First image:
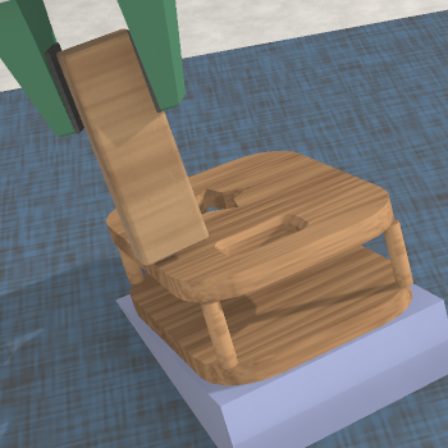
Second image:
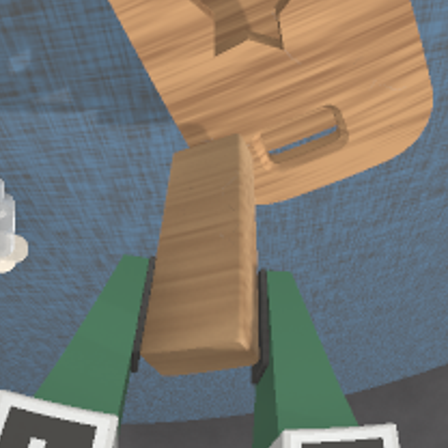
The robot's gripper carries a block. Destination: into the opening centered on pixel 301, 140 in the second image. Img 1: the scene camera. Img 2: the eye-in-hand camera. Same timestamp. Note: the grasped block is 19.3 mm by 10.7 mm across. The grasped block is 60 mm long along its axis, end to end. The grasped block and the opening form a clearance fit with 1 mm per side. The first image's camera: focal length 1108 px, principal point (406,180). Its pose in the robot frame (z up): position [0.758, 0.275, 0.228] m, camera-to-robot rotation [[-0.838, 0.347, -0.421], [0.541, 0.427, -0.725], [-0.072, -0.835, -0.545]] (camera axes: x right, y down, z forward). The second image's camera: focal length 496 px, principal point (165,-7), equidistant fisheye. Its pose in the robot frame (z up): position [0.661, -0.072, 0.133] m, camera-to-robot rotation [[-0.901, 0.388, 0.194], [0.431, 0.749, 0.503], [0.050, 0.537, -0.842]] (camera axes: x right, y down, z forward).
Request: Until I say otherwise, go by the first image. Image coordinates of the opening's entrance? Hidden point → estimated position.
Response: (261,234)
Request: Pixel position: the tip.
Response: (172,248)
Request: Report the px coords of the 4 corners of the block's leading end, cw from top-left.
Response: (136,257), (196,230), (208,238), (147,266)
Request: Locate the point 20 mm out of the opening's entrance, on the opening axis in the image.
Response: (242,168)
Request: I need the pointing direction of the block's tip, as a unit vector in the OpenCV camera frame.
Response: [0.25, 0.90, 0.36]
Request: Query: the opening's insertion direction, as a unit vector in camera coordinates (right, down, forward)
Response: [0.21, 0.92, 0.34]
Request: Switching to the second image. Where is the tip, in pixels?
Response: (212,156)
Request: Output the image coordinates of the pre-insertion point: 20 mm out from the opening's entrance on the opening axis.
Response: (315,188)
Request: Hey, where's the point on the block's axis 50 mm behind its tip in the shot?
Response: (202,317)
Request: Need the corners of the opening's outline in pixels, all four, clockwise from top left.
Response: (257,137), (332,108), (344,142), (272,170)
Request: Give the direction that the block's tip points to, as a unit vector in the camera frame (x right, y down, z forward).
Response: [0.11, -0.35, 0.93]
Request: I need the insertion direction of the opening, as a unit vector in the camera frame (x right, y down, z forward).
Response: [0.06, -0.32, 0.94]
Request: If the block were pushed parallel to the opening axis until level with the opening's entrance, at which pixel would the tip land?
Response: (212,149)
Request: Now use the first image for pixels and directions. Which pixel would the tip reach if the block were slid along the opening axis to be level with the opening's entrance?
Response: (176,258)
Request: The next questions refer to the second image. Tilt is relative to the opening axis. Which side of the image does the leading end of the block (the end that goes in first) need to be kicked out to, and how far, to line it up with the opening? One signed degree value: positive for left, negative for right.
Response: 3°
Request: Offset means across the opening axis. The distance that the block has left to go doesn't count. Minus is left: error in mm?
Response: -24.1 mm
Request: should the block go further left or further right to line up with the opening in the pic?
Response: further right
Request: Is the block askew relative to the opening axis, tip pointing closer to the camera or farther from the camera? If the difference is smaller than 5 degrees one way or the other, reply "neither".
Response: neither
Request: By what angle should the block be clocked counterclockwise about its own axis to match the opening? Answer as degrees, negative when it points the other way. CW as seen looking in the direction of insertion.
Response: 1
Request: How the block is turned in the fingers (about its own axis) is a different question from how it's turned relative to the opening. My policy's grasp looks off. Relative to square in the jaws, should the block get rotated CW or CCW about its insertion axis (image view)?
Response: CW
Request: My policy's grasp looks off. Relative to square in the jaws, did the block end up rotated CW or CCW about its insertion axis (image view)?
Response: CCW
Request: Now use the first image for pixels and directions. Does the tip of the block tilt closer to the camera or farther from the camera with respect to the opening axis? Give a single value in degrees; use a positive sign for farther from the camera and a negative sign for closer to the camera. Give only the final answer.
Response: 1
